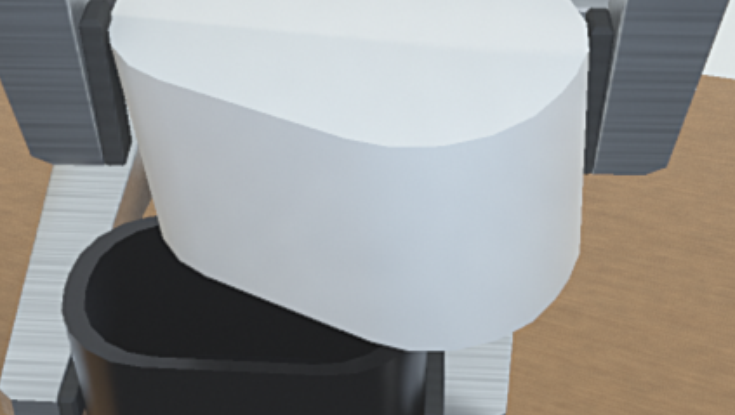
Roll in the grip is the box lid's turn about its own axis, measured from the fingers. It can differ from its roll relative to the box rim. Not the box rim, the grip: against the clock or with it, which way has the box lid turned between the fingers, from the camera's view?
with

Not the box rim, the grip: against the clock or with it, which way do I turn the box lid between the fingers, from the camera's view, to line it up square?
against

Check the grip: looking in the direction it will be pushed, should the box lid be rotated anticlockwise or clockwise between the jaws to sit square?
It should be rotated anticlockwise between the jaws.

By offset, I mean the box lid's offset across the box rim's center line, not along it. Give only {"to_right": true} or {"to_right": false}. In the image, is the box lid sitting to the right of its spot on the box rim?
{"to_right": true}

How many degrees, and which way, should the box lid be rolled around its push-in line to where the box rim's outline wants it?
28.5° counterclockwise.

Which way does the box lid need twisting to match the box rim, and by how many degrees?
Counterclockwise, 28.5°

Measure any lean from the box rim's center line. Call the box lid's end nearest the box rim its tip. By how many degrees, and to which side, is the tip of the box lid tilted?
5.2° to the right

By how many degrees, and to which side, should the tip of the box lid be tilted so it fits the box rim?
5.2° to the left

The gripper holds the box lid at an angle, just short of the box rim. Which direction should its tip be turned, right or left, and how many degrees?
Left, 5.2 degrees
